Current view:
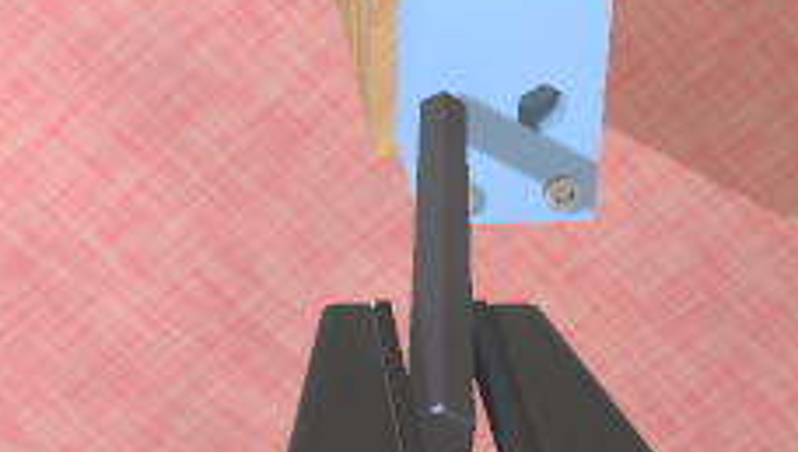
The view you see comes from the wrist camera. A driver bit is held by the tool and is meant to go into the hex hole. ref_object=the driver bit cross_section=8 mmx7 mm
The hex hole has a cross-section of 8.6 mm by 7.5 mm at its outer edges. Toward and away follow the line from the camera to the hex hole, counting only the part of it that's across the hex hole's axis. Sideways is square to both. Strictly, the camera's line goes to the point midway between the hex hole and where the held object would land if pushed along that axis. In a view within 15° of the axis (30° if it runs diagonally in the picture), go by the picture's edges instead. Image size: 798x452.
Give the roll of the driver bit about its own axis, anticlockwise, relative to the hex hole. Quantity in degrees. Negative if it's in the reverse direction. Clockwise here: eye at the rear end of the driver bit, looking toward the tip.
-2.5
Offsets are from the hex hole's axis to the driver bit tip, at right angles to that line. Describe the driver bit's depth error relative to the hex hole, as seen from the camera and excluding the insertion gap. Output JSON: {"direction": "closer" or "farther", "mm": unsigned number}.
{"direction": "closer", "mm": 7}
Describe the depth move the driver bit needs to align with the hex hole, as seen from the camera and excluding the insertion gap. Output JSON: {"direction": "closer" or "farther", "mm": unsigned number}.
{"direction": "farther", "mm": 7}
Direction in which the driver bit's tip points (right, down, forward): [0.15, -0.44, 0.88]
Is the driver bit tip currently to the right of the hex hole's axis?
No
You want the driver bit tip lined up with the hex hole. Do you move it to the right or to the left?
Right
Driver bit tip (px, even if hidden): (442, 113)
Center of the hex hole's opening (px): (542, 108)
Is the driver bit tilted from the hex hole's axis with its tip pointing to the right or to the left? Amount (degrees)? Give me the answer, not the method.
7.8° right
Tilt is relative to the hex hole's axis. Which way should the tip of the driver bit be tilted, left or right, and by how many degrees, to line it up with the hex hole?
Left, 7.8 degrees
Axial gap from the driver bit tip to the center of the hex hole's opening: 2 mm
